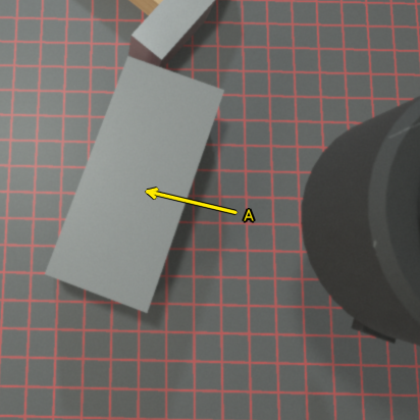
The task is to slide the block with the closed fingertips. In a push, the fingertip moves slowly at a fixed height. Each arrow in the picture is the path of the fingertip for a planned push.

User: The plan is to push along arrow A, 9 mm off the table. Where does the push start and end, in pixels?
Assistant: From (235, 212) to (147, 191)

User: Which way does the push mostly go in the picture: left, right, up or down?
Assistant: left

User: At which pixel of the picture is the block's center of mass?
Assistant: (134, 184)

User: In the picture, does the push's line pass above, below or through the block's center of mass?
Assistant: Through it

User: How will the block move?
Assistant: It slides along with almost no turn.
